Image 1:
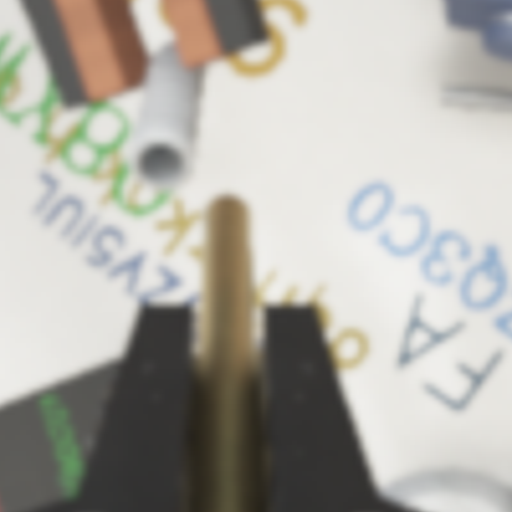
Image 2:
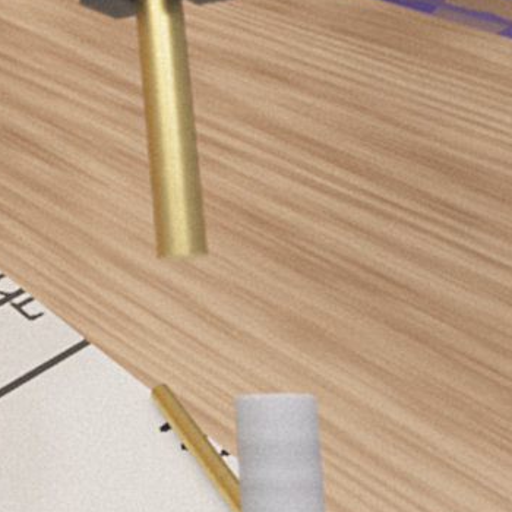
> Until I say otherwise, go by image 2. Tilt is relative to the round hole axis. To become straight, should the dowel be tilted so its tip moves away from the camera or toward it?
It should be tilted so its tip moves toward the camera.
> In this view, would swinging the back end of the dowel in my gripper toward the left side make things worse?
Yes
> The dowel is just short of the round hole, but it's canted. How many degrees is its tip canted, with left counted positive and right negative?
-3°
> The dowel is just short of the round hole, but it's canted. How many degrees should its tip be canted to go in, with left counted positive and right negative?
+3°
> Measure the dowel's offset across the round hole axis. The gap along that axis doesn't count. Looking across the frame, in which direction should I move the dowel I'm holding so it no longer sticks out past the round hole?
To the right.
